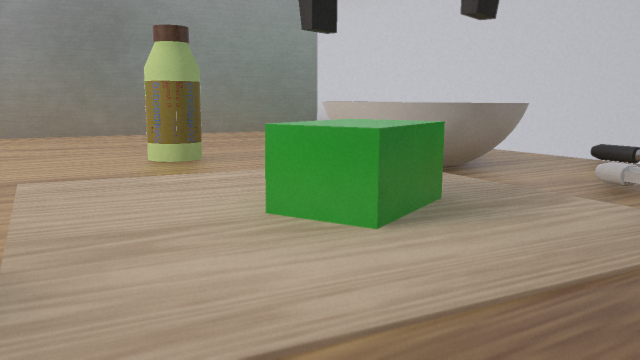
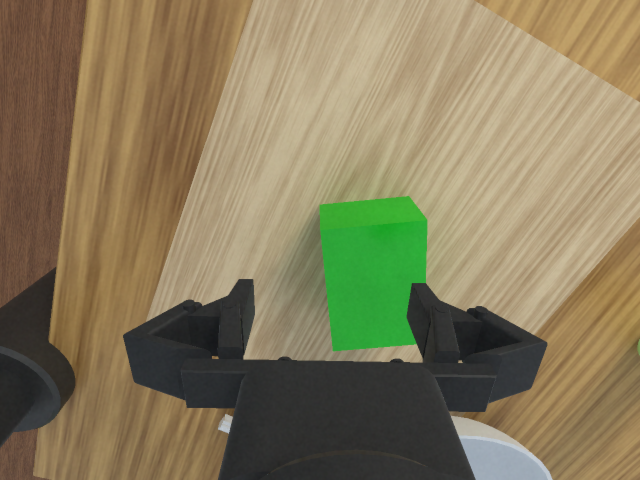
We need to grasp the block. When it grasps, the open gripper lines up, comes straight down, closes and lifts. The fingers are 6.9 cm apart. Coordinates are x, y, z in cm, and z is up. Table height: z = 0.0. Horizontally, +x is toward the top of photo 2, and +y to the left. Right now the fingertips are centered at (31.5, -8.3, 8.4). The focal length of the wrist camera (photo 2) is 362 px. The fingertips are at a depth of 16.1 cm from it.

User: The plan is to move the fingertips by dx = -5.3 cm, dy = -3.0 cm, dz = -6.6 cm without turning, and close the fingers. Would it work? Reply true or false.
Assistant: true

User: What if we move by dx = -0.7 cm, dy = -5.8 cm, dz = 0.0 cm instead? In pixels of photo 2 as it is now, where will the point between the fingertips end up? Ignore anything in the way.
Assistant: (458, 311)

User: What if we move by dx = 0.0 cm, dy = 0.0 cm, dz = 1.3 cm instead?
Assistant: (333, 316)

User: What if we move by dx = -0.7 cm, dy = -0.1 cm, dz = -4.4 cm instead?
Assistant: (330, 265)
